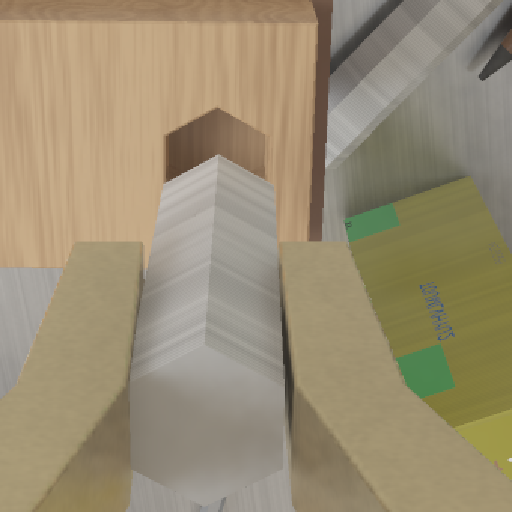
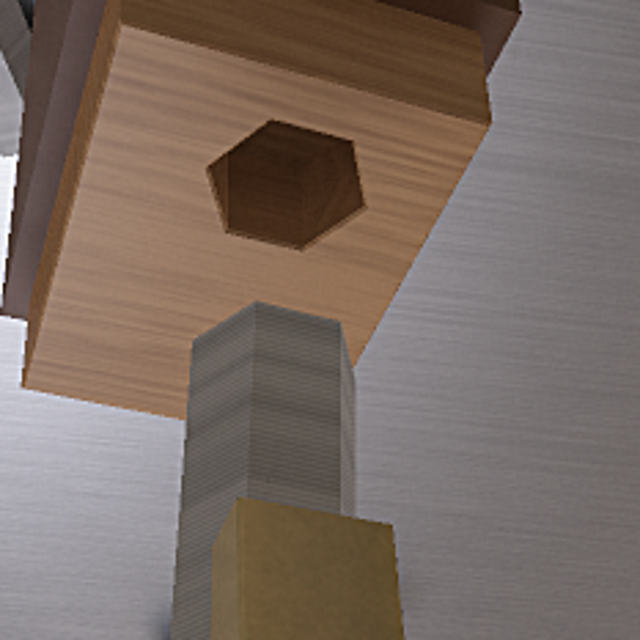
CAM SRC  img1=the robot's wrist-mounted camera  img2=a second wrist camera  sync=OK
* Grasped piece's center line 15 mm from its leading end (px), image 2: x=270, y=497
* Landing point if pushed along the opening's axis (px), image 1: x=217, y=152
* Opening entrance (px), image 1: x=217, y=165

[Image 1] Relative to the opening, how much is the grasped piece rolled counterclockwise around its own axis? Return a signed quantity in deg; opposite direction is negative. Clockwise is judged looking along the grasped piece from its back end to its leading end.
+1

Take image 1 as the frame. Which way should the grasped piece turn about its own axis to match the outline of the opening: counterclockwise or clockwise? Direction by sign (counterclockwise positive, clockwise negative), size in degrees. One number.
-1
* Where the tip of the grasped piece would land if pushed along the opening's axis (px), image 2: x=271, y=183
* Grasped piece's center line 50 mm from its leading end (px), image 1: x=205, y=410
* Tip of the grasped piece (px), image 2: x=275, y=360
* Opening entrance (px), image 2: x=288, y=188

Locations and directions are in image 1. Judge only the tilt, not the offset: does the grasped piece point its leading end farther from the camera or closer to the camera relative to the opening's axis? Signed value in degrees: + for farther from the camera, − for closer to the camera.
+2
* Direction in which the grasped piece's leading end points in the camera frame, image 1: [0.03, -0.34, 0.94]
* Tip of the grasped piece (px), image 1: x=218, y=214
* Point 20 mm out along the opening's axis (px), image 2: x=292, y=341

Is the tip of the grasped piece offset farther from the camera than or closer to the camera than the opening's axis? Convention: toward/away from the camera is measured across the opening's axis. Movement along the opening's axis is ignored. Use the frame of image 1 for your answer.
Closer

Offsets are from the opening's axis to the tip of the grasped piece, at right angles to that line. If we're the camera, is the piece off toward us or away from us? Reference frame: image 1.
toward us
